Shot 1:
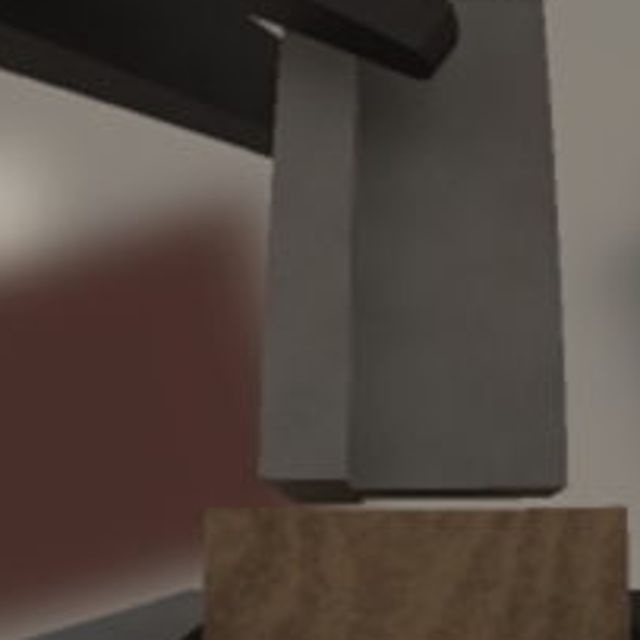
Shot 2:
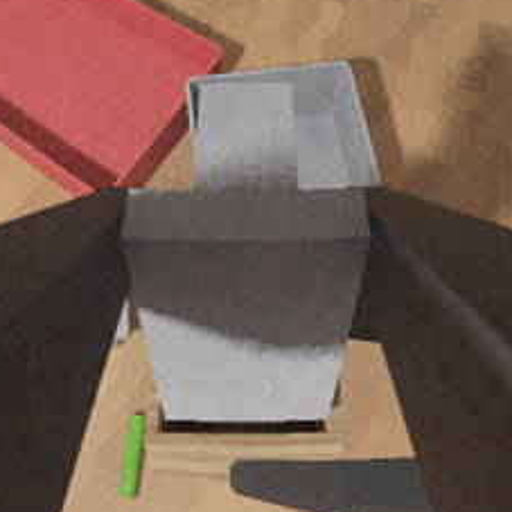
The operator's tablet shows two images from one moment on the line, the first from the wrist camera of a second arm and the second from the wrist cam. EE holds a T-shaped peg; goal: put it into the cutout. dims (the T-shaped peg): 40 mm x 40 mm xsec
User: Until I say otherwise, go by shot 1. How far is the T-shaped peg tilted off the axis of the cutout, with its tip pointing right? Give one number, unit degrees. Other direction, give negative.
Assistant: 0
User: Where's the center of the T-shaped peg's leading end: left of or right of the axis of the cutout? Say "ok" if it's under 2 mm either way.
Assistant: ok
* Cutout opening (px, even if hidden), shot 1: x=416, y=522
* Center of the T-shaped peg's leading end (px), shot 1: x=419, y=494
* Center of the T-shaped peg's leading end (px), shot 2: x=246, y=353
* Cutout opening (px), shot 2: x=243, y=361
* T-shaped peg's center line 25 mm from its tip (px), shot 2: x=246, y=306
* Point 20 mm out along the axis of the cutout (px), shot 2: x=243, y=326
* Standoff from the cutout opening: 4.0 mm
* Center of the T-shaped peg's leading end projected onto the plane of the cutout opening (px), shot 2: x=246, y=360
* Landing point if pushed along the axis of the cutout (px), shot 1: x=419, y=521
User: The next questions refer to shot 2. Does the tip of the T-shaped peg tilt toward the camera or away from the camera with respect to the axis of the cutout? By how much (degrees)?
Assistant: 0 deg
